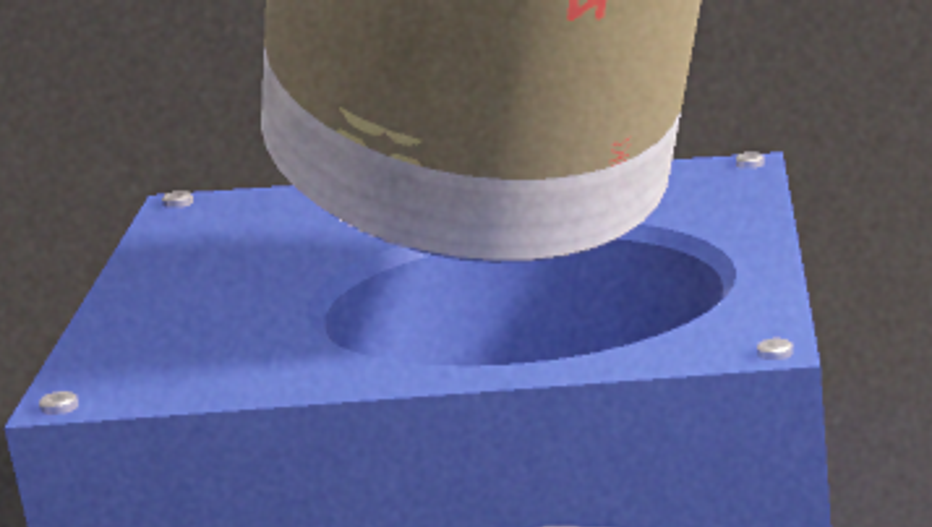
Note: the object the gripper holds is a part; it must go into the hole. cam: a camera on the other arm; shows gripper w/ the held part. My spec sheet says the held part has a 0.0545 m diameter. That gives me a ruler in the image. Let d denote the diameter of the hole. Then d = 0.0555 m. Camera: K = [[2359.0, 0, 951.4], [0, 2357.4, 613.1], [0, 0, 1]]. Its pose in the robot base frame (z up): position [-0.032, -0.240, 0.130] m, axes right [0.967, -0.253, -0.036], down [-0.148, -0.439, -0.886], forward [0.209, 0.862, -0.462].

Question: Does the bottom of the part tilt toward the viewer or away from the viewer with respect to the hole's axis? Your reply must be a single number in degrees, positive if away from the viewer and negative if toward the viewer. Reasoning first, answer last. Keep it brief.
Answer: If it were straight, the part would be seen about 74° from end-on
It's seen about 56° from end-on
Its top leans 74 - 56 = 18° toward the viewer, so its bottom points away from the viewer
Final answer: 18
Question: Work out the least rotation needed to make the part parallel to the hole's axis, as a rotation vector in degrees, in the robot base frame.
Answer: [-19, -11, 0]
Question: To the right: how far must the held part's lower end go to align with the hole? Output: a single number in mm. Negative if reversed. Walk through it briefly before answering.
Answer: Bottom at (468, 150), hole at (524, 287)
Gap along the axis ≈ 19.8 mm
Pushed straight in, it lands at (486, 289)
Its miss has a component of 37.1 px to the left
Scale that way ≈ 7.24 px/mm
Offset = 37.1 / 7.24 = 5.1 mm
Final answer: 5.1
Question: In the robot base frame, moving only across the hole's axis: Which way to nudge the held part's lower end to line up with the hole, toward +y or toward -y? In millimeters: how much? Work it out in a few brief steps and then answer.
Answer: Move to the right ≈ 5.1 mm, along [1.00, -0.05, 0.00]
Move away from the viewer ≈ -1.0 mm, along [0.05, 1.00, 0.00]
y: 5.1 × -0.05 + -1.0 × 1.0 = -1.3 mm
Final answer: 1.3 mm -y
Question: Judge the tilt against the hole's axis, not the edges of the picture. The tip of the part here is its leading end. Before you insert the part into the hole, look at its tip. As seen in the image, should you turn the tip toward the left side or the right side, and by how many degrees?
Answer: The right side, 12 degrees
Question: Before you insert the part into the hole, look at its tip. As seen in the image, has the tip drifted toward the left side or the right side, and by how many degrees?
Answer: The left side, 12 degrees
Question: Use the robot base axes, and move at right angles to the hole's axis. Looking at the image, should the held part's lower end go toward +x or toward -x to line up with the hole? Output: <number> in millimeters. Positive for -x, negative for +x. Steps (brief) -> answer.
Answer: Move to the right ≈ 5.1 mm, along [1.00, -0.05, 0.00]
Move away from the viewer ≈ -1.0 mm, along [0.05, 1.00, 0.00]
x: 5.1 × 1.0 + -1.0 × 0.05 = 5.0 mm
Final answer: -5.0
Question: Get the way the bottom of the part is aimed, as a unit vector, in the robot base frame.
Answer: [-0.19, 0.32, -0.93]
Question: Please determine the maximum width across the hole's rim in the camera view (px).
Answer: 400
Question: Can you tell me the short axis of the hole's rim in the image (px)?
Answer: 130
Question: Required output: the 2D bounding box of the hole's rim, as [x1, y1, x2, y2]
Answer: [322, 224, 720, 360]
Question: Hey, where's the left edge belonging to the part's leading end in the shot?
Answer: (276, 135)
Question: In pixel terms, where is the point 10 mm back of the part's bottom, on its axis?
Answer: (475, 87)
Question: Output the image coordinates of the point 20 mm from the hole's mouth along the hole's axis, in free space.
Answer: (506, 148)
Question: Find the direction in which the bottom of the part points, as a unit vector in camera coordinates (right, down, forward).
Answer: [-0.23, 0.71, 0.67]
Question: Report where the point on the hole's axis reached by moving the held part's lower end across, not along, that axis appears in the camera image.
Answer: (506, 149)
